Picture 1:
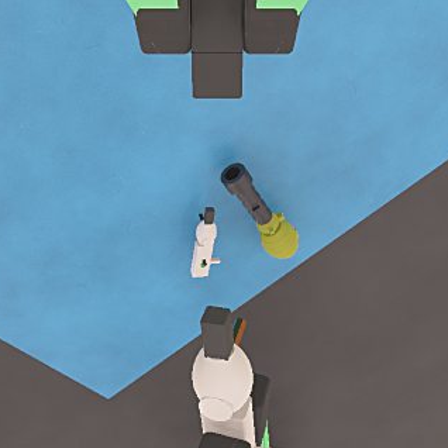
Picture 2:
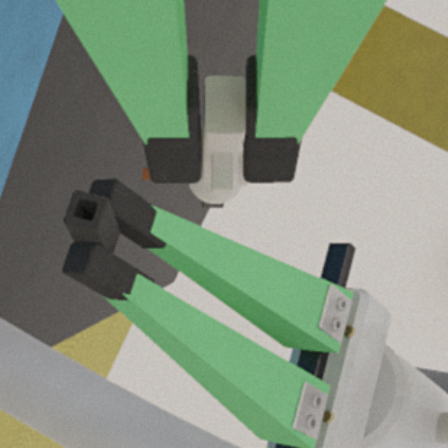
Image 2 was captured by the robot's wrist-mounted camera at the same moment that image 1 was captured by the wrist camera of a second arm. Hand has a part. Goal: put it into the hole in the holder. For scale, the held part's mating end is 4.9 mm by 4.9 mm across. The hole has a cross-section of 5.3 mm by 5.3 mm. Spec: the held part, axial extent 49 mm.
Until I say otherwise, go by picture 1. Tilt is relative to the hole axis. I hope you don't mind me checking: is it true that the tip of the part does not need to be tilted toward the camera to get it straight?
No
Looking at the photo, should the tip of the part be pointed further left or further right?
It should be pointed further right.
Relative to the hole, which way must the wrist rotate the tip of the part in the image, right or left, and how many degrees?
Right, 5 degrees
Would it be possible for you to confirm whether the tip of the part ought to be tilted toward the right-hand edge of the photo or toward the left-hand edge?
It ought to be tilted toward the right-hand edge.
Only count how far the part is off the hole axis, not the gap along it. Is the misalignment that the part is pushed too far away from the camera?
No
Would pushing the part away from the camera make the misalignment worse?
No
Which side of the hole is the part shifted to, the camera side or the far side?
The camera side, 34.1 mm.
